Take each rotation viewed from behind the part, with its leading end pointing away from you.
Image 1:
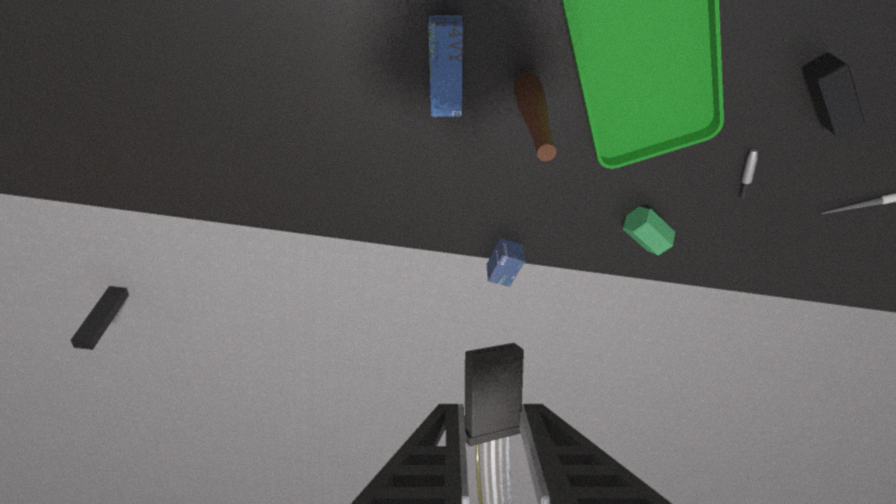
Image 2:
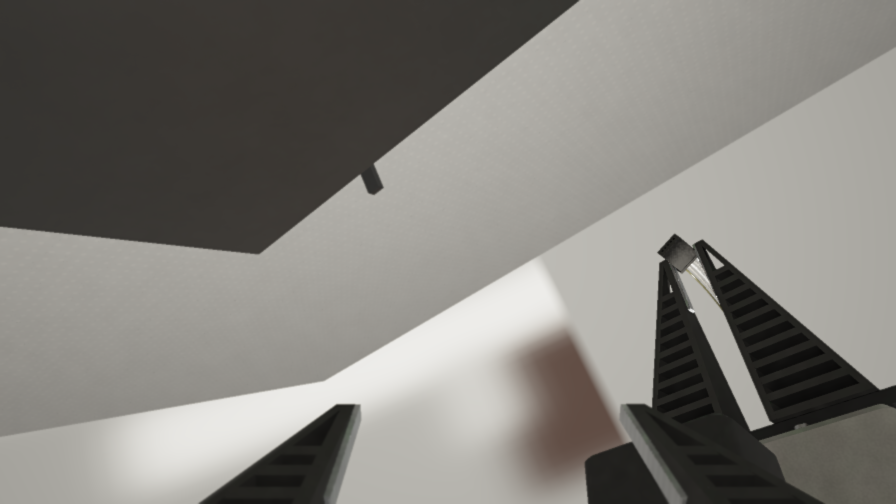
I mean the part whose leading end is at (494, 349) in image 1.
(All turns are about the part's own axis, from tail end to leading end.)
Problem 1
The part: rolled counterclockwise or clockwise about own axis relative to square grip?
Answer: Clockwise
